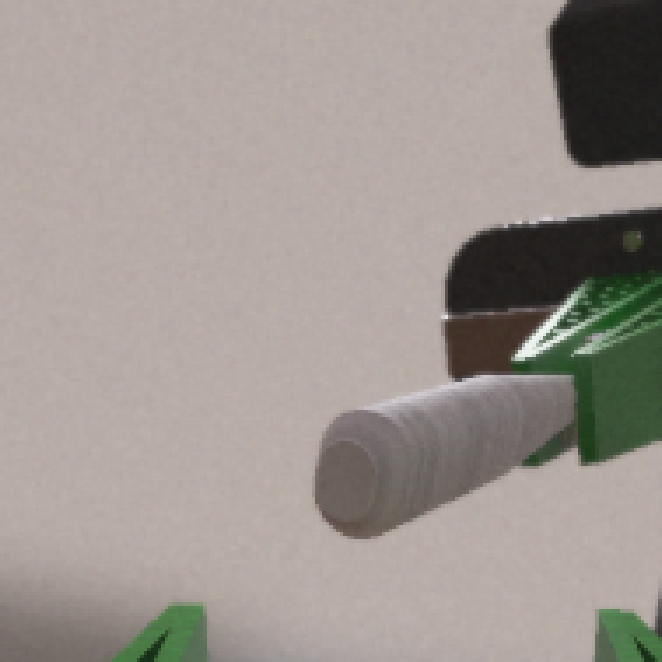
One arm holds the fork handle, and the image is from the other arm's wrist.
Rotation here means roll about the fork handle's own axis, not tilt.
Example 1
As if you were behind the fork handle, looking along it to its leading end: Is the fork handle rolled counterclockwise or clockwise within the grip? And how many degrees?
counterclockwise, 18°
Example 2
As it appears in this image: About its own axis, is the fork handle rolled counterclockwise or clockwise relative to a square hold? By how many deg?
clockwise, 18°
